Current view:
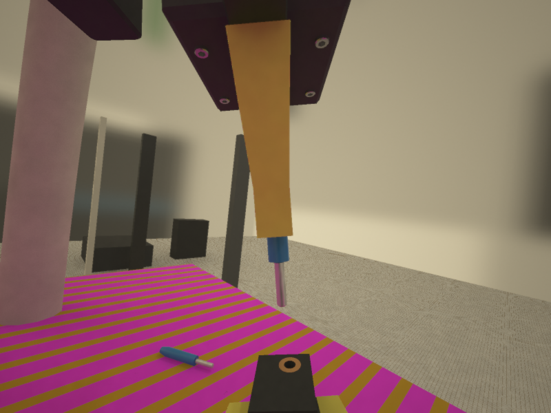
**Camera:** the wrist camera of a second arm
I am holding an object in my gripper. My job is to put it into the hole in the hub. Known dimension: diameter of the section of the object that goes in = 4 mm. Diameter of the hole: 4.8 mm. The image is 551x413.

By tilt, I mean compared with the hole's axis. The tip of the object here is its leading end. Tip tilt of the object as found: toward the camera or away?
As found, the tip is tilted 4° toward the camera.

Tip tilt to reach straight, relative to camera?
4° away from the camera.

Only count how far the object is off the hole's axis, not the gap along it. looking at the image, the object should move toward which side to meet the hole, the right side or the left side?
the right side

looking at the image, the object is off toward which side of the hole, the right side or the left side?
the left side
